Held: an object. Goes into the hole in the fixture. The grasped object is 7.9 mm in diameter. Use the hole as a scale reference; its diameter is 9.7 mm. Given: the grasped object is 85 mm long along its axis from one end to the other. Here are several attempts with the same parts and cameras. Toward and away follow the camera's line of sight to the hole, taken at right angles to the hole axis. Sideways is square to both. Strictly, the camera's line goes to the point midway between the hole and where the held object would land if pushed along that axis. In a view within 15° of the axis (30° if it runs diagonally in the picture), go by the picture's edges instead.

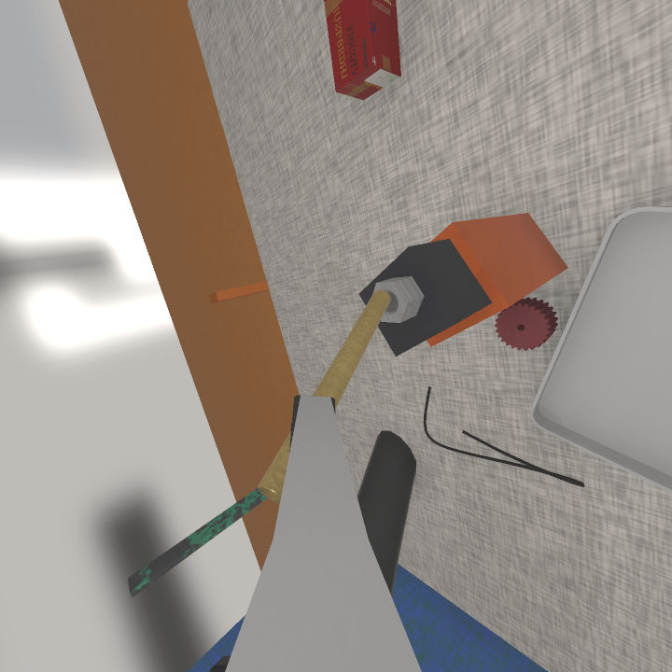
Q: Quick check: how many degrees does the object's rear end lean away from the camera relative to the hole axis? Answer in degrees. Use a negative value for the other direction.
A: -12
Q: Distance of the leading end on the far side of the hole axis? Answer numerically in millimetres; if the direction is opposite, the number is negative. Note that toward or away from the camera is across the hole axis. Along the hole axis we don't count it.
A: -3.0
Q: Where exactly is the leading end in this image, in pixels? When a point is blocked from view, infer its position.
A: [381, 297]
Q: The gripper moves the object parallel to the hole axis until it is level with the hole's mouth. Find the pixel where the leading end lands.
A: [390, 294]

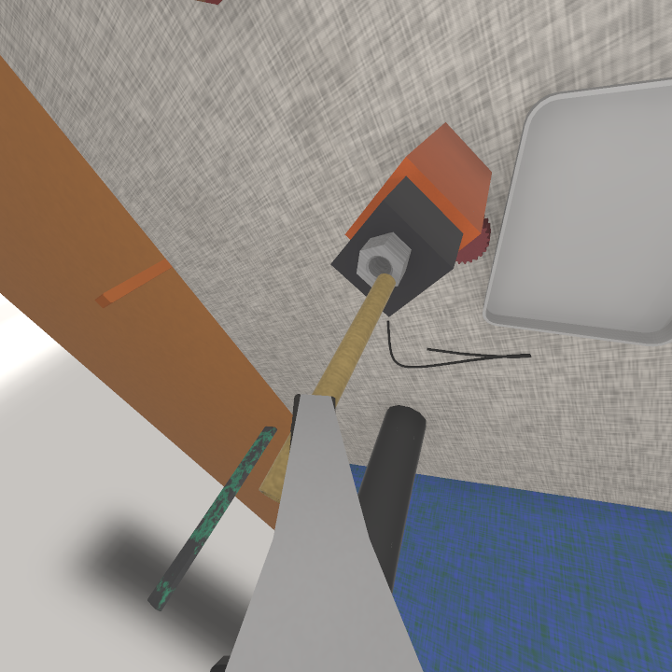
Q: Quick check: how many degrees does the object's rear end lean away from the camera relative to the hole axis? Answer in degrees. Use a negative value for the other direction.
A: 7
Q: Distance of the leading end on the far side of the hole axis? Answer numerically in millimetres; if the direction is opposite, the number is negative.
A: 1.5
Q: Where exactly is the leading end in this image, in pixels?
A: [386, 281]
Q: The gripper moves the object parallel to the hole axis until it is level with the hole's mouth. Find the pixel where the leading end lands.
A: [388, 278]

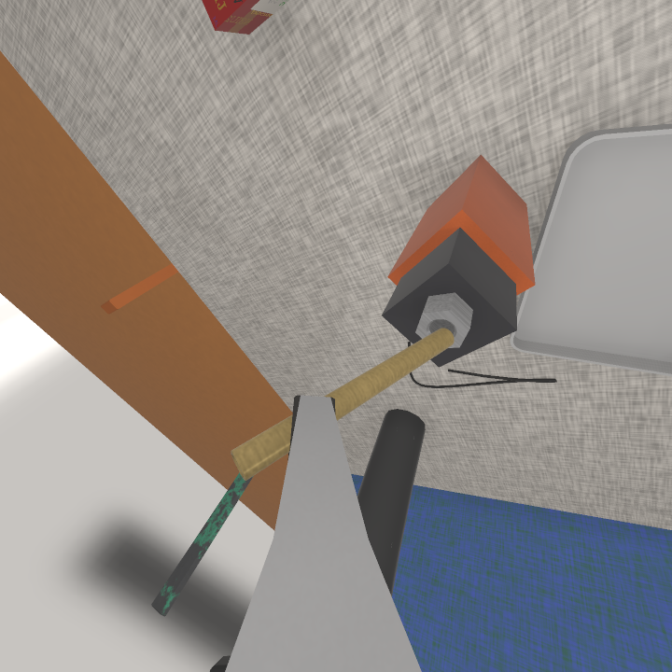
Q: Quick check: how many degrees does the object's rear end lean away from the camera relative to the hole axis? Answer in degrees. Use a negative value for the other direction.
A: -7
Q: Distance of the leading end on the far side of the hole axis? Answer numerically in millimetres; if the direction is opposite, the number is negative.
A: 0.4
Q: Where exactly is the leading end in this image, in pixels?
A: [445, 337]
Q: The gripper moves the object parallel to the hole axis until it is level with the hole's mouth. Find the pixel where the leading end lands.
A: [446, 332]

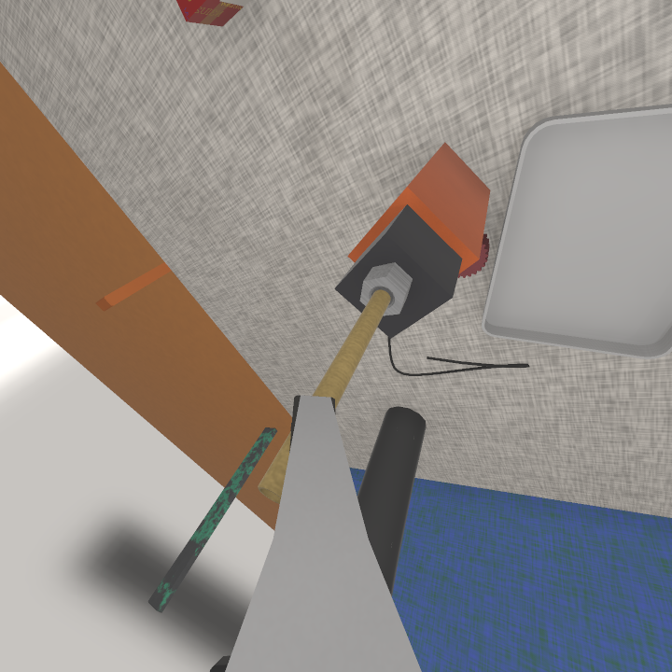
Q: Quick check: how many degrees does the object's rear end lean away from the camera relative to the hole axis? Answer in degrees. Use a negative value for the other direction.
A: 0
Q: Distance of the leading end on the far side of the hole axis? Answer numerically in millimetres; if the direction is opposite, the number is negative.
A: 0.0
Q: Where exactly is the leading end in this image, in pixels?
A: [381, 297]
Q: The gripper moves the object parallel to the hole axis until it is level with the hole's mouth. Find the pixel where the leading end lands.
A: [381, 297]

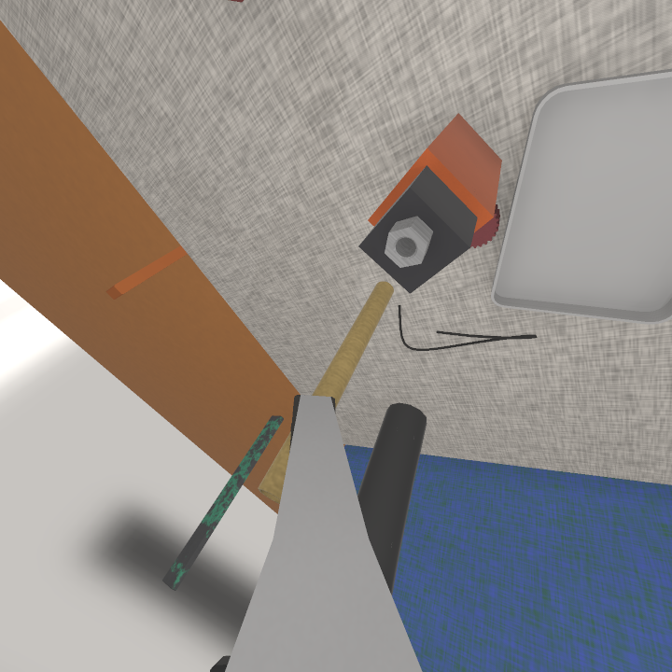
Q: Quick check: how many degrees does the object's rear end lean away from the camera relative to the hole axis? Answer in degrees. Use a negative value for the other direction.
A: 2
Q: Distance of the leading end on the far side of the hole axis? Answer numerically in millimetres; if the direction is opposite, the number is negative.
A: 4.3
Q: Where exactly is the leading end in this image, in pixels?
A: [384, 289]
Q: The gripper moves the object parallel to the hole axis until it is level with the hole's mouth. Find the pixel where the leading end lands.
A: [402, 256]

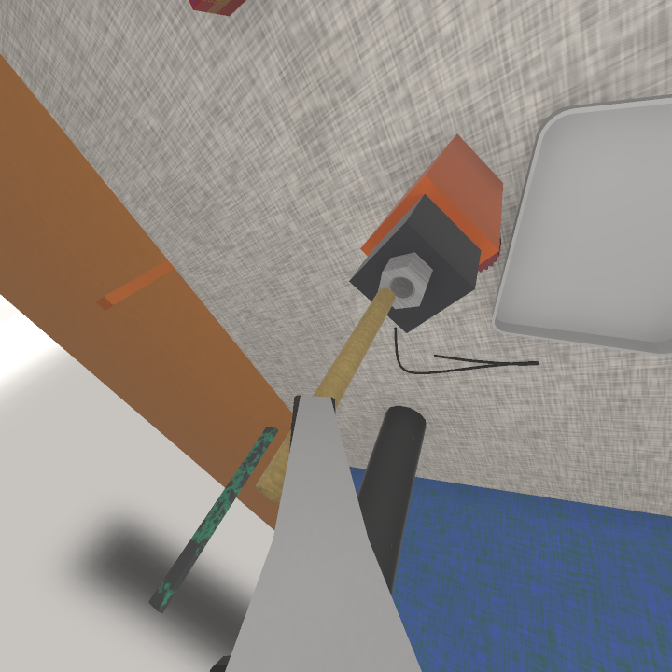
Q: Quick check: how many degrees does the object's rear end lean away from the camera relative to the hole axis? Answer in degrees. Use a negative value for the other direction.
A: 2
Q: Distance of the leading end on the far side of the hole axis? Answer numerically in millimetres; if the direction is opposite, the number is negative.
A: 5.2
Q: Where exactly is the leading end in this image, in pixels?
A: [386, 296]
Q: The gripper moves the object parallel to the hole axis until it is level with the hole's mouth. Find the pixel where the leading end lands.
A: [387, 294]

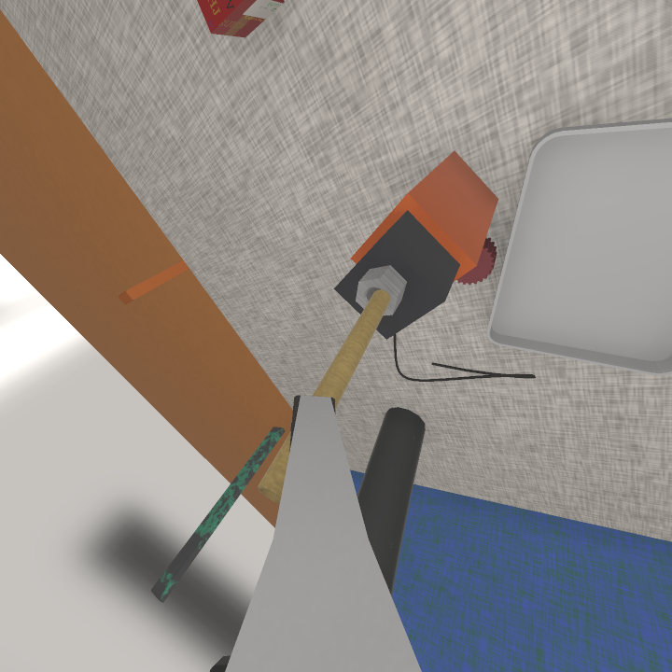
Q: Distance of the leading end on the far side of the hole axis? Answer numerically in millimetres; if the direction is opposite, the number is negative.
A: -4.3
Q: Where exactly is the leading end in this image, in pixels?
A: [381, 297]
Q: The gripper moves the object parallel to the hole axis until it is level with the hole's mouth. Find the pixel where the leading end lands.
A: [383, 294]

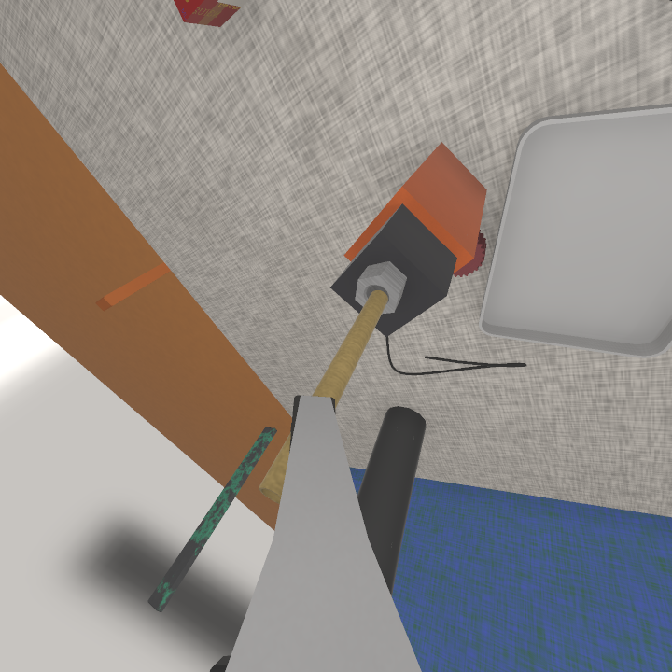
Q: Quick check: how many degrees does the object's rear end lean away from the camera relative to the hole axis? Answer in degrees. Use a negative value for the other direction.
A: -1
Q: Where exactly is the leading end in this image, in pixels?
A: [379, 298]
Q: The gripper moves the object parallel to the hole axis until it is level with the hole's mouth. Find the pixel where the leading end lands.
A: [379, 297]
